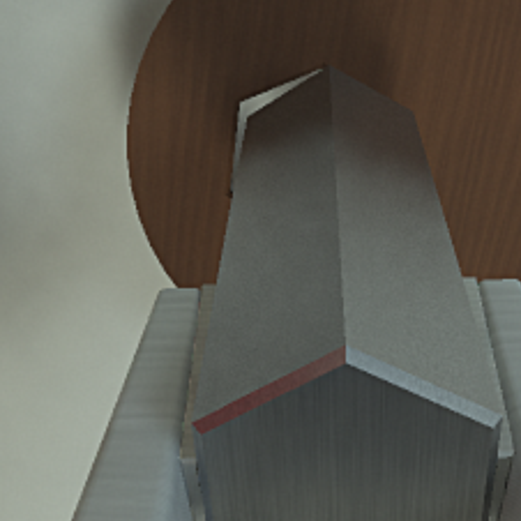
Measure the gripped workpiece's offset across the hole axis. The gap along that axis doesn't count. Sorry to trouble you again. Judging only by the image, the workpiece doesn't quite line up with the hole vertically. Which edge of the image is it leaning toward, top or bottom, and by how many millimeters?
Top, 3 mm

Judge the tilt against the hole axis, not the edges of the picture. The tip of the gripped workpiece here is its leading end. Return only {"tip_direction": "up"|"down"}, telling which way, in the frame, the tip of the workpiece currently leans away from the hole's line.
{"tip_direction": "up"}

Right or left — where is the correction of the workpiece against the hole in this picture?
Left

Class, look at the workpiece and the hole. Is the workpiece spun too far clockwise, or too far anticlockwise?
anticlockwise

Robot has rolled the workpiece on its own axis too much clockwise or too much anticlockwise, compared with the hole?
anticlockwise

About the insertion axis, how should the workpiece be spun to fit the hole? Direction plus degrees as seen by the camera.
CW 11°
